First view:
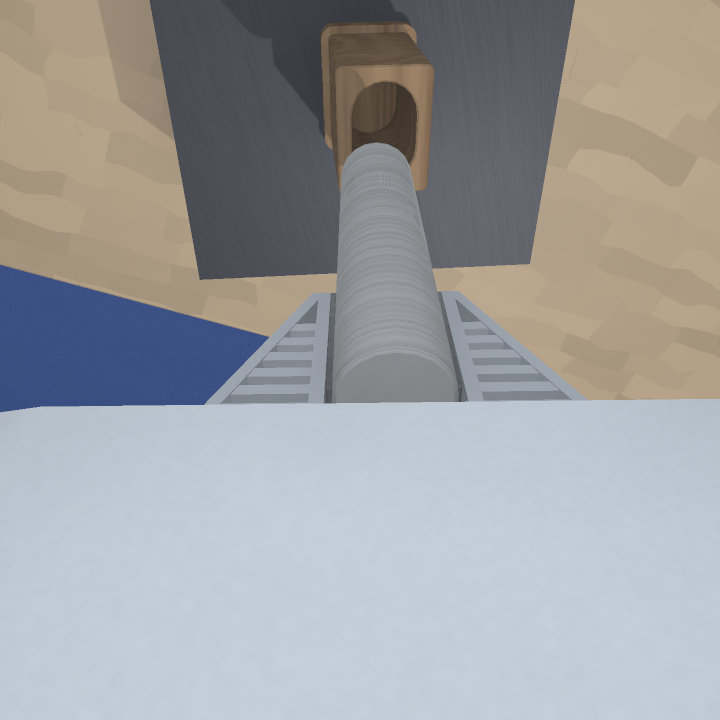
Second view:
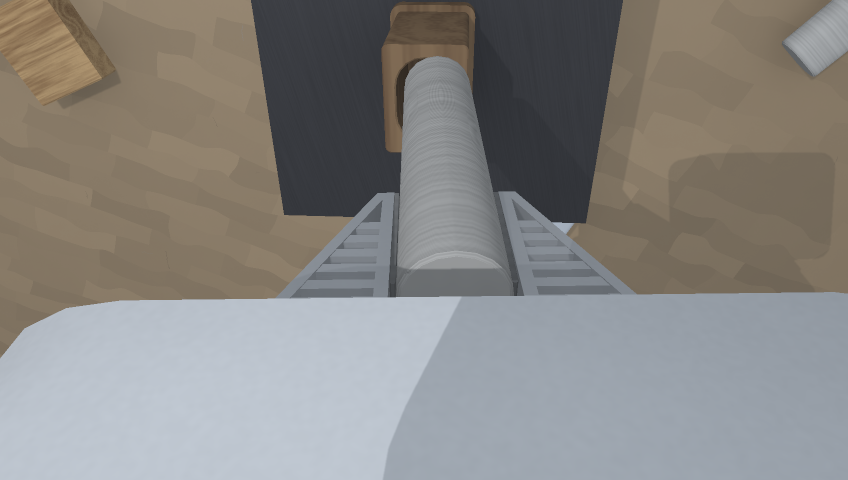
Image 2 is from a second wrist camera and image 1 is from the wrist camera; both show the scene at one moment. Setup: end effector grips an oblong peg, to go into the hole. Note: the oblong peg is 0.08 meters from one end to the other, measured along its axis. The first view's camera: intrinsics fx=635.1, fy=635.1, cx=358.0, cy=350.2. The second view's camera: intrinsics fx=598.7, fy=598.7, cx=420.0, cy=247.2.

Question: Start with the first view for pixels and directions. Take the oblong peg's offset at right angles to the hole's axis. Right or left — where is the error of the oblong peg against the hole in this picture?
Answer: Left
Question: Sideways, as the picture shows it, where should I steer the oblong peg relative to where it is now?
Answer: Further right
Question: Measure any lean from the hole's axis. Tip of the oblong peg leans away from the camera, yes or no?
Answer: Yes
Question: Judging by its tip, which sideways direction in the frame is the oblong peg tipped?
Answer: Right
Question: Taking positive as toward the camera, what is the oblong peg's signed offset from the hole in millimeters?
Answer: -5.5 mm
